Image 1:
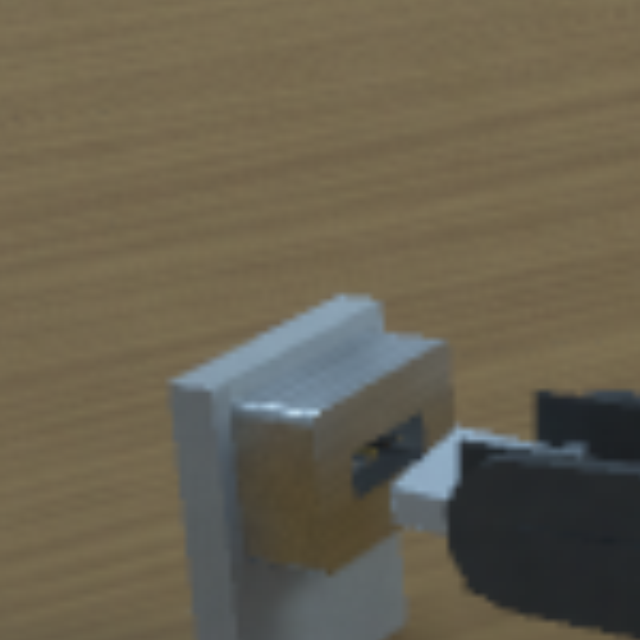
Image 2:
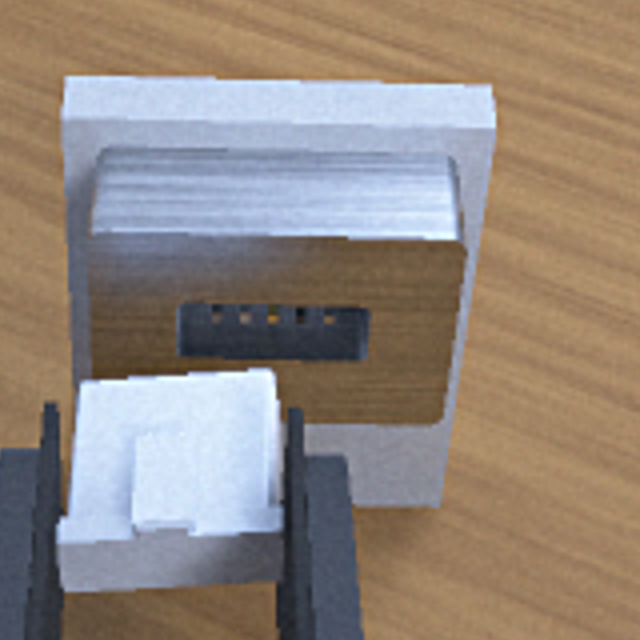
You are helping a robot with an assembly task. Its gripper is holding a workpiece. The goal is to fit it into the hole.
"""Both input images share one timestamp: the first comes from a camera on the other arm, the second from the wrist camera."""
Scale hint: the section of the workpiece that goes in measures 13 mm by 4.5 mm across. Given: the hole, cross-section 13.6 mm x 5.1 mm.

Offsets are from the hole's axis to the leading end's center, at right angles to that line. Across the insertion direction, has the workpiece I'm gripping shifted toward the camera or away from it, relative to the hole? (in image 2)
It has shifted toward the camera.

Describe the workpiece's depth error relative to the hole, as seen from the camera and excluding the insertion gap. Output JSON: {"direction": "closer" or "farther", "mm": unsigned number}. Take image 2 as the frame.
{"direction": "closer", "mm": 1.4}

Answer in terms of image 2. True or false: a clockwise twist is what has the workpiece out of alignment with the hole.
False

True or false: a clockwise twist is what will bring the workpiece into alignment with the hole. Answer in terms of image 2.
True

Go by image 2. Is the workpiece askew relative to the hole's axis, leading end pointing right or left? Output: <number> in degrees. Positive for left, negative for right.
-1

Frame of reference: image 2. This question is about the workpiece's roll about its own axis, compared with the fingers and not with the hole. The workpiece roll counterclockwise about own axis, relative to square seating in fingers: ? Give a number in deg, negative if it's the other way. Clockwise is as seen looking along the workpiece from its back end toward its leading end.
9

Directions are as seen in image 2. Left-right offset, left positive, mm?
6.3 mm

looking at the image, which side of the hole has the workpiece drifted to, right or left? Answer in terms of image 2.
left
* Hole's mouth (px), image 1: [389, 454]
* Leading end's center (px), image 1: [425, 474]
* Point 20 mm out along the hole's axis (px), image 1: [561, 480]
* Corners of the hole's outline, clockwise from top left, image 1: [350, 453], [422, 409], [426, 455], [354, 501]
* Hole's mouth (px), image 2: [272, 332]
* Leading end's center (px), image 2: [179, 396]
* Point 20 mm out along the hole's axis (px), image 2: [272, 539]
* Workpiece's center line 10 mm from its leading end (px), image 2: [173, 509]
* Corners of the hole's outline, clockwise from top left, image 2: [176, 302], [372, 307], [366, 362], [175, 357]
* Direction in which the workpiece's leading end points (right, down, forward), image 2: [0.04, -0.78, 0.62]
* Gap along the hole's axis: 8.2 mm
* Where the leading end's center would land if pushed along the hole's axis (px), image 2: [183, 316]
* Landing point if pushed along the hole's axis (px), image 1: [354, 463]

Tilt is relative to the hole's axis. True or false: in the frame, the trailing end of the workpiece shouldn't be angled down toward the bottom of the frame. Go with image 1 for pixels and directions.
True

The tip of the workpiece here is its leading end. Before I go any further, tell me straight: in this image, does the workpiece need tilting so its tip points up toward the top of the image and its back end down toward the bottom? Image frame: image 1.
No
